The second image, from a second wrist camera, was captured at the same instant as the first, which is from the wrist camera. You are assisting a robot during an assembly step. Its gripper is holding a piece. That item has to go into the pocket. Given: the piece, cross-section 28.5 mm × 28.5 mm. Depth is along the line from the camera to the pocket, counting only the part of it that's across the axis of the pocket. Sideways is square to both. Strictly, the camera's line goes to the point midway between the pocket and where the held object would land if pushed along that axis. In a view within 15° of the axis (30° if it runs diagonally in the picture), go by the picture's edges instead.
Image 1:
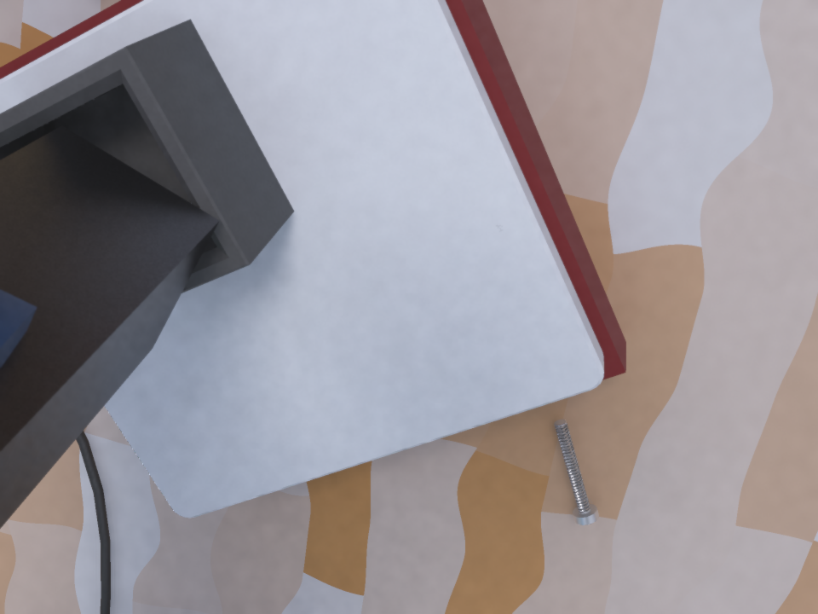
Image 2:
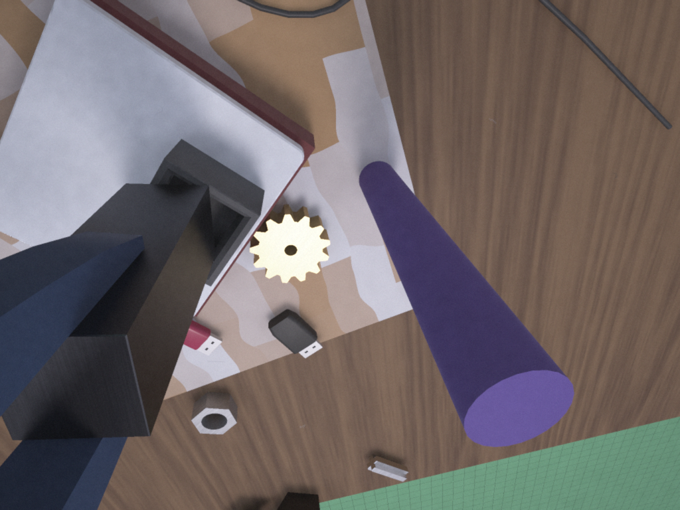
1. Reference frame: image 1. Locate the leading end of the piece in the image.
(110, 241)
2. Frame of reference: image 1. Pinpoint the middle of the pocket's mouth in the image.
(94, 205)
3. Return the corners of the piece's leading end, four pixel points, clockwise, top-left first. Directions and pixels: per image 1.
(62, 125), (220, 220), (153, 347), (7, 262)
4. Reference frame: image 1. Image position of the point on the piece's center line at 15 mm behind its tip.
(67, 279)
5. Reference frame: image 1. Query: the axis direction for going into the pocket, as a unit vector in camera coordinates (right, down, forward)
[0.17, -0.42, 0.89]
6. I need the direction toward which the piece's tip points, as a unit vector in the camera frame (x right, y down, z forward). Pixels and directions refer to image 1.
[0.17, -0.44, 0.88]
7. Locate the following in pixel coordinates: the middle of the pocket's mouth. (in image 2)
(189, 228)
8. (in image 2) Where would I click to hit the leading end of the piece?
(173, 220)
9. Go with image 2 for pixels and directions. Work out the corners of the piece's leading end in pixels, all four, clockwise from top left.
(126, 183), (208, 185), (215, 254), (139, 254)
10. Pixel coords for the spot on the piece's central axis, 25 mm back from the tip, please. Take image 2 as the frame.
(152, 252)
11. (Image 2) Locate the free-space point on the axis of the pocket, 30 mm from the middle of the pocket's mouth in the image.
(169, 268)
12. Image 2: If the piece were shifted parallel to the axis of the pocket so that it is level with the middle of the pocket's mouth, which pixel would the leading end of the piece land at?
(174, 219)
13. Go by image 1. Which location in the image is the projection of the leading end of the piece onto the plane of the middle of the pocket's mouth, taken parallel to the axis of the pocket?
(113, 239)
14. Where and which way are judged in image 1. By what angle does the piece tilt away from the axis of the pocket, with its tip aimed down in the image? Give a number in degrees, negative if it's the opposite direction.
-1
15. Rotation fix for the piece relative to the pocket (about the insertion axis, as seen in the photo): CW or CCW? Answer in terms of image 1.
CW
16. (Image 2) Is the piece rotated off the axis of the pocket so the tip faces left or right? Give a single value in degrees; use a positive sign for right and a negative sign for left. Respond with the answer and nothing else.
1
